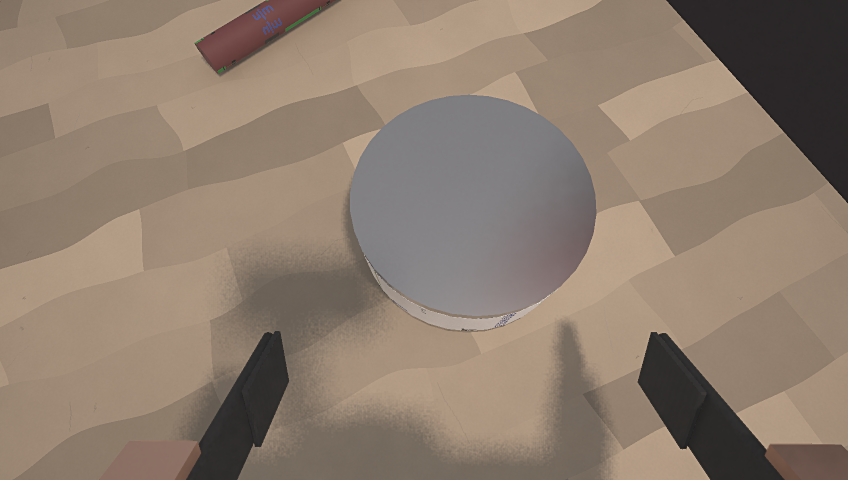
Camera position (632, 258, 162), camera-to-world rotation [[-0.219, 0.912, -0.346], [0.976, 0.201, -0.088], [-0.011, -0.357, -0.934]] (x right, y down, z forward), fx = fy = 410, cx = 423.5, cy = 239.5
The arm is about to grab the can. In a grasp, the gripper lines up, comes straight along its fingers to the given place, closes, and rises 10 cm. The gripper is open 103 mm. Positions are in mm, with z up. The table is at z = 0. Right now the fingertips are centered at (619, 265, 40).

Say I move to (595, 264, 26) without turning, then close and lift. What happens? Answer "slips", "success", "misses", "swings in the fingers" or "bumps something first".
slips

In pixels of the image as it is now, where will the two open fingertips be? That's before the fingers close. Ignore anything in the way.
(319, 288) and (623, 288)

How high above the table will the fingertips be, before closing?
26 mm
